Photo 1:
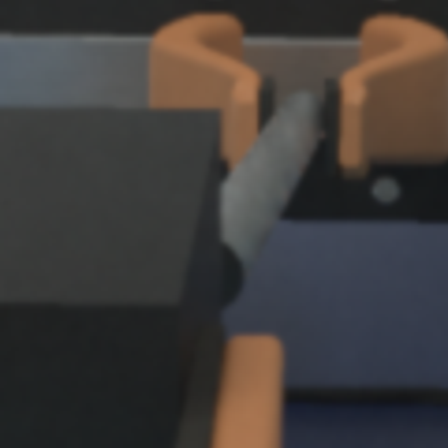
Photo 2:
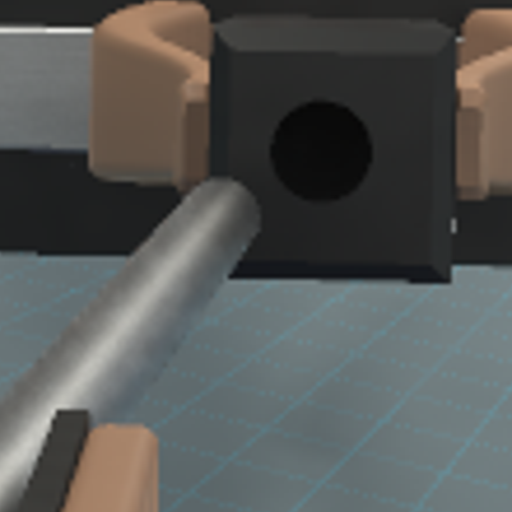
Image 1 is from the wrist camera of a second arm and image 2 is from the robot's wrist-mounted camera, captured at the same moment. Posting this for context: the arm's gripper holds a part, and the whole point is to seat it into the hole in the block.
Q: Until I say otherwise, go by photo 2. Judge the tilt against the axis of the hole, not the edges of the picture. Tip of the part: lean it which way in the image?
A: Left
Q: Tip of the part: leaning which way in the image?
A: Right
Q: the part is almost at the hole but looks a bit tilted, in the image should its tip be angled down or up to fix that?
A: its tip should be angled down.
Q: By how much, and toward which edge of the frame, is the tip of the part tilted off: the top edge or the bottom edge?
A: 6° toward the top edge
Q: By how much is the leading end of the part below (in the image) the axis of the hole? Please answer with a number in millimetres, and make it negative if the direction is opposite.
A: 5.7
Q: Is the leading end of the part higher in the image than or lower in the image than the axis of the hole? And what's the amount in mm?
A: lower, 5.7 mm
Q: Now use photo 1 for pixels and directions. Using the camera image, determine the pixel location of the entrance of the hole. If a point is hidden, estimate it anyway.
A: (100, 224)
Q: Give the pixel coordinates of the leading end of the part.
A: (205, 274)
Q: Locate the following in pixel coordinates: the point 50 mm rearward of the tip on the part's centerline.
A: (283, 148)
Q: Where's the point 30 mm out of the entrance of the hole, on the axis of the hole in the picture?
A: (143, 118)
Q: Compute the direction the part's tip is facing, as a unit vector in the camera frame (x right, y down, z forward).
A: [-0.13, 0.08, -0.99]
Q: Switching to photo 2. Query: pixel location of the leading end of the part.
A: (221, 216)
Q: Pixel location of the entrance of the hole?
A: (321, 151)
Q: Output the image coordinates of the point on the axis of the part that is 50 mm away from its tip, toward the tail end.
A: (57, 422)
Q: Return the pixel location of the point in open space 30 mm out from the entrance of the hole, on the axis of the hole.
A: (316, 196)
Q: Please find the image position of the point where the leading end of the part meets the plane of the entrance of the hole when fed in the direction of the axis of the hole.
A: (224, 211)
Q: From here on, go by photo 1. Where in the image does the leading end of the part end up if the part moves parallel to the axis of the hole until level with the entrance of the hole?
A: (203, 288)
